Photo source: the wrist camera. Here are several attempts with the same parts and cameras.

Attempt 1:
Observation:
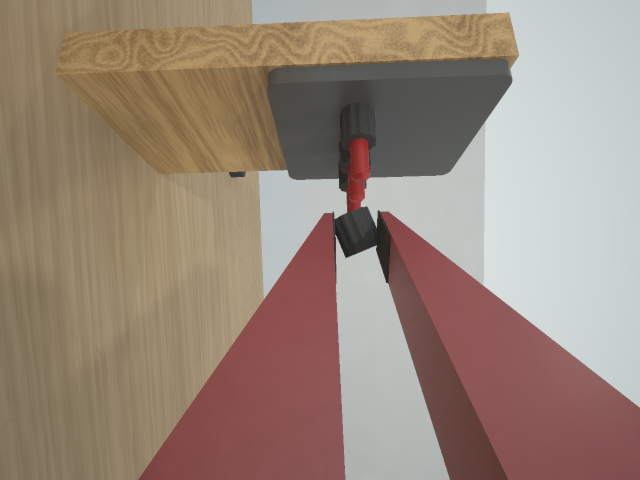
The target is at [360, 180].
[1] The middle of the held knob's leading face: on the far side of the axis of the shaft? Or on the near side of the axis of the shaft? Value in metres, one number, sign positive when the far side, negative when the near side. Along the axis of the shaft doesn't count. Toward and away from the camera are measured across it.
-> -0.0060
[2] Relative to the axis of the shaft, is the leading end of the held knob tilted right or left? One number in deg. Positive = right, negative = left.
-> -20.3
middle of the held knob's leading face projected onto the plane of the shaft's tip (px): [347, 174]
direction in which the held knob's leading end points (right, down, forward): [-0.39, -0.92, 0.09]
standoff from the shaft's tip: 0.0168 m

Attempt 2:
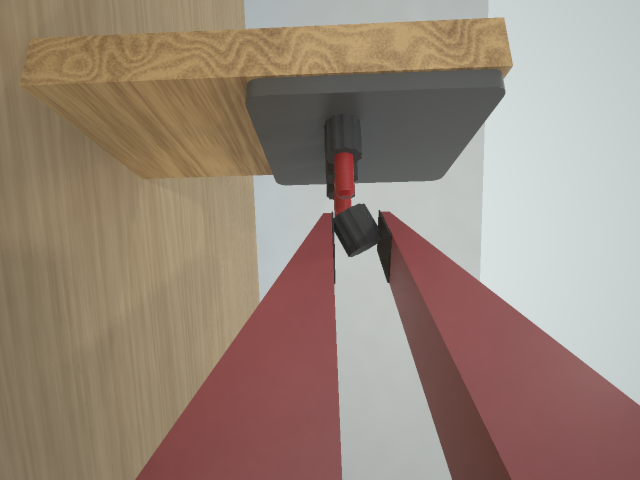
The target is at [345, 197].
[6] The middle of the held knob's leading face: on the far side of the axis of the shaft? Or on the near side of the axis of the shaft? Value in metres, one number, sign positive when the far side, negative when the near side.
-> -0.0014
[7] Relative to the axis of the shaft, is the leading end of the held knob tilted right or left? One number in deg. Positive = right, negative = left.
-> -26.7
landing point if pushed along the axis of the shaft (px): [346, 196]
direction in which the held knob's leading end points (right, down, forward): [-0.47, -0.86, 0.22]
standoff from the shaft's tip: 0.0074 m

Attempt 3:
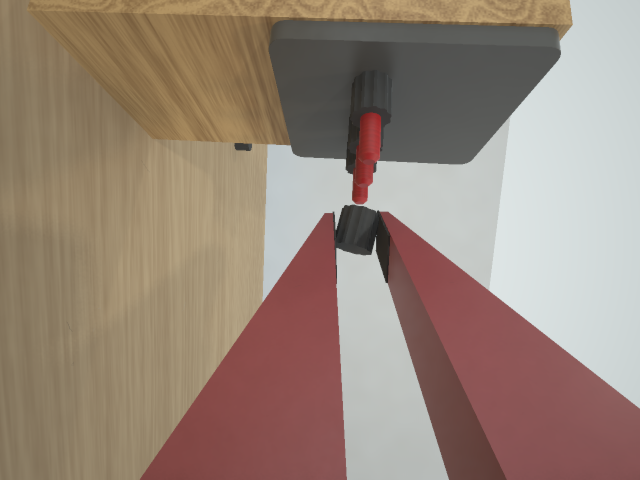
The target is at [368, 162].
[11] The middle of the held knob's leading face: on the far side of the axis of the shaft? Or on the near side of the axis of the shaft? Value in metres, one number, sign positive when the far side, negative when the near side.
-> 0.0125
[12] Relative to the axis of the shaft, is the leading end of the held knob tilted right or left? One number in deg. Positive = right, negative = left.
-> 11.4
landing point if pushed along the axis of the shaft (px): [363, 176]
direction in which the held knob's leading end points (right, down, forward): [0.27, -0.94, 0.22]
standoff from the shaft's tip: 0.0148 m
